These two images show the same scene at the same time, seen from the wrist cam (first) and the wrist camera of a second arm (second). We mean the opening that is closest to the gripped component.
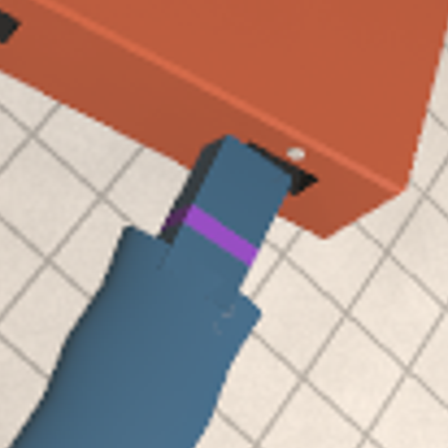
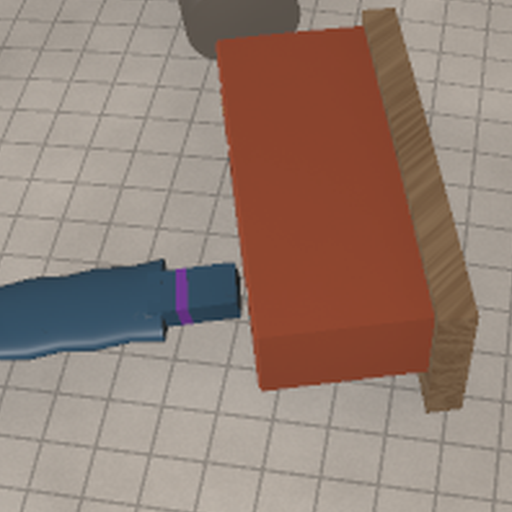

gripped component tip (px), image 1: [248, 160]
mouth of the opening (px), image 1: [272, 169]
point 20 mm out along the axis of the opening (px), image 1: [228, 306]
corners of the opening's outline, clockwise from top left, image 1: [225, 159], [249, 140], [320, 179], [294, 196]
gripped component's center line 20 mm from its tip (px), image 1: [181, 297]
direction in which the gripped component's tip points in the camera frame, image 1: [0.46, -0.83, 0.31]
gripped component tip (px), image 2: [238, 289]
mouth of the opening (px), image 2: [249, 309]
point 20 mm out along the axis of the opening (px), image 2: [156, 321]
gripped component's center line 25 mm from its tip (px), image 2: [125, 304]
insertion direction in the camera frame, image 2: [0.99, -0.13, 0.07]
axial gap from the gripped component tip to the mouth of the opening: 1.7 mm
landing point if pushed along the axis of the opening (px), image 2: [246, 288]
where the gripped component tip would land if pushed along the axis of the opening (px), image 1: [252, 149]
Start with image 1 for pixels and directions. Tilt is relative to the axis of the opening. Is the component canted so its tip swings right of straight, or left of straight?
Right
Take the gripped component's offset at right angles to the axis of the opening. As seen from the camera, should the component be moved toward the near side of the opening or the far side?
far
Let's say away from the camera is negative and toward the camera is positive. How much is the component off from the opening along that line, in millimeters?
+3.3 mm
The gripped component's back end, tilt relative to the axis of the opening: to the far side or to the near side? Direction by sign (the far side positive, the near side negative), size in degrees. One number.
5
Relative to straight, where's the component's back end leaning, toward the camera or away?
It's leaning away from the camera.
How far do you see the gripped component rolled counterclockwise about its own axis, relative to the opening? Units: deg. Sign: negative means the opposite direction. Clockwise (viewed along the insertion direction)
-5
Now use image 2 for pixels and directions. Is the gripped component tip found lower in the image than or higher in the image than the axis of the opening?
higher
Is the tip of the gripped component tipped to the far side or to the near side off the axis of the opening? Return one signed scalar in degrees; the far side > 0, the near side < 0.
-9
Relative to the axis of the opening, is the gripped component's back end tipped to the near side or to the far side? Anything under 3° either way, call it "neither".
far side
